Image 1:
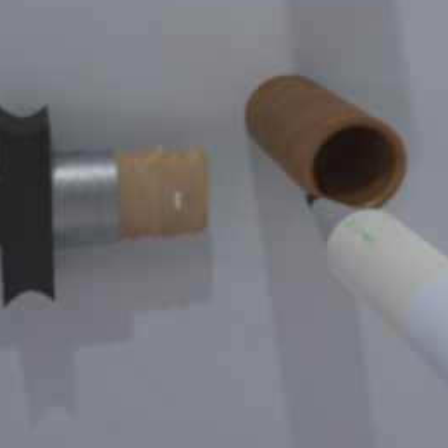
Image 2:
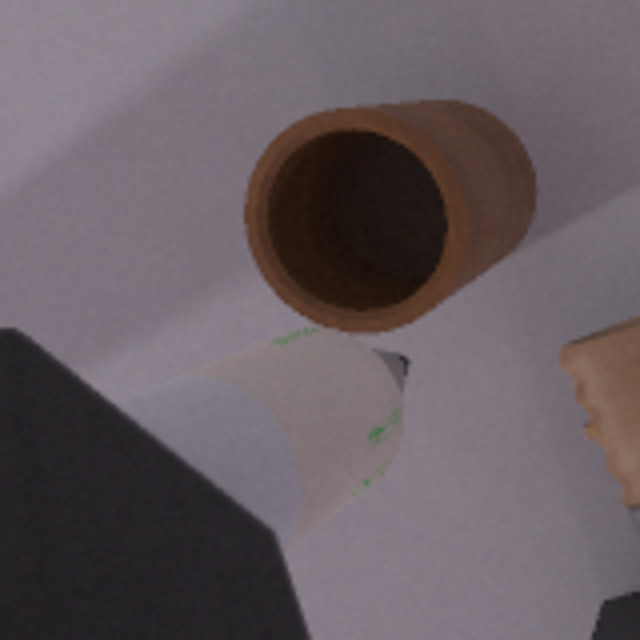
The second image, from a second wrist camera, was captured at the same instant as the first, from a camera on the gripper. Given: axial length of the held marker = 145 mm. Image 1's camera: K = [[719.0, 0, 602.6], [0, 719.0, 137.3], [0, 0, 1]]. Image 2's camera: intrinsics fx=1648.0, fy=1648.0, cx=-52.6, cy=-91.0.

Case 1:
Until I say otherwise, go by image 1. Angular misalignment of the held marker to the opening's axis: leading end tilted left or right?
left

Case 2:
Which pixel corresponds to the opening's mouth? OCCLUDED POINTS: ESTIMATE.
(357, 167)

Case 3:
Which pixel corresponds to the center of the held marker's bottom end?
(308, 197)

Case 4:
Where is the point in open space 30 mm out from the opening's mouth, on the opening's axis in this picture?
(401, 201)

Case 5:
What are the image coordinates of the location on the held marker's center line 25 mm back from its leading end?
(347, 230)

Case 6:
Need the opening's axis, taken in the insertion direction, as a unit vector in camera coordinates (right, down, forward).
[-0.61, -0.24, 0.75]

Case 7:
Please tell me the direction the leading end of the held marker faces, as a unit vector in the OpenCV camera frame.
[-0.64, -0.23, 0.74]

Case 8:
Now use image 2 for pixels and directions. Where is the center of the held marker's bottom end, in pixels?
(402, 362)

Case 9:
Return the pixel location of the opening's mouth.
(353, 220)

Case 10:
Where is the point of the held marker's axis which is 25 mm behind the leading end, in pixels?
(347, 395)

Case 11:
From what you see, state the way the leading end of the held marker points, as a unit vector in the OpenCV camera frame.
[0.47, 0.11, 0.88]

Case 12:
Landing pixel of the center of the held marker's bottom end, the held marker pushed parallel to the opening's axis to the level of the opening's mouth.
(426, 343)

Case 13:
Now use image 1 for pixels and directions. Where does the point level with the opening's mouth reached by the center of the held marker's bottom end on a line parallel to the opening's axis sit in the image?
(291, 180)
